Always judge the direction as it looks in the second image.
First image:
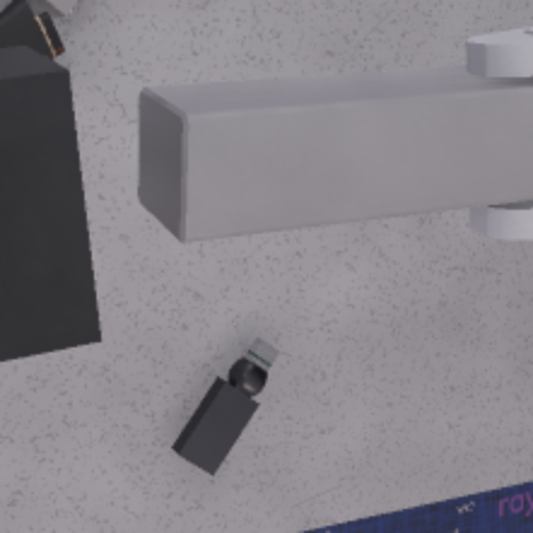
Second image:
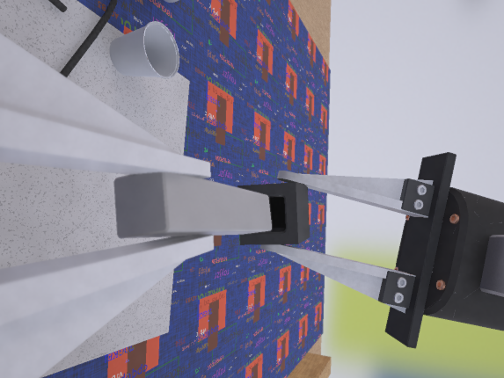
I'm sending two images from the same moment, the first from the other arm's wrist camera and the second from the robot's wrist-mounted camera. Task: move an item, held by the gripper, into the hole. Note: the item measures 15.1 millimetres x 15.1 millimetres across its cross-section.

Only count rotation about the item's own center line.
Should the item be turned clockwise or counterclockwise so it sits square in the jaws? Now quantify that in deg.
Clockwise, 6°

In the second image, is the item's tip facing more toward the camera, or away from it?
Away
